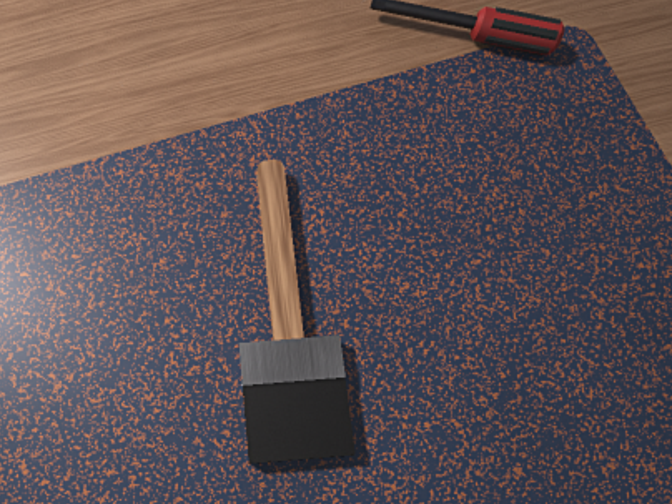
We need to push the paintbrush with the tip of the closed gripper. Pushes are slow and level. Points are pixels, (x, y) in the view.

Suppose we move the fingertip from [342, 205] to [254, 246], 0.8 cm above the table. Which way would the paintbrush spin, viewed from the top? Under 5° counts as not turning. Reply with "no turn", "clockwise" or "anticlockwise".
anticlockwise
